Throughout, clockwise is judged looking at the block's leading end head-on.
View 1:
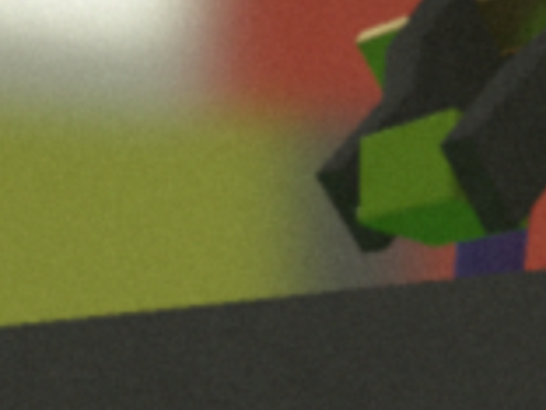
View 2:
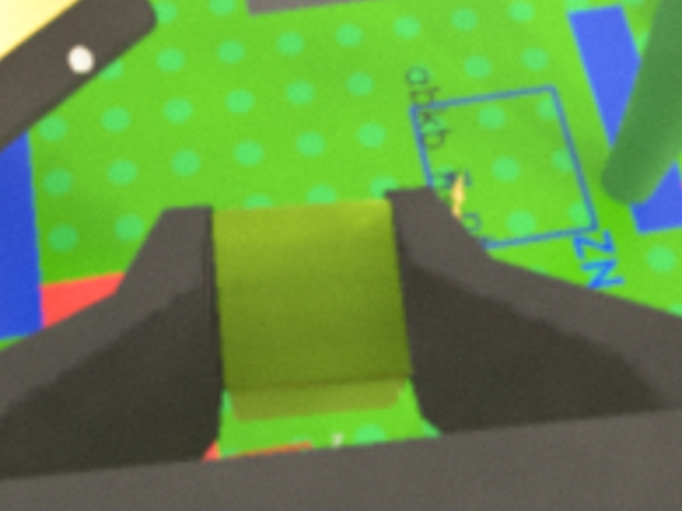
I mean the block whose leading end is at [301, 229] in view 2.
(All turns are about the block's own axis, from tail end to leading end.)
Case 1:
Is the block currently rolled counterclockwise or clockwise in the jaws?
counterclockwise
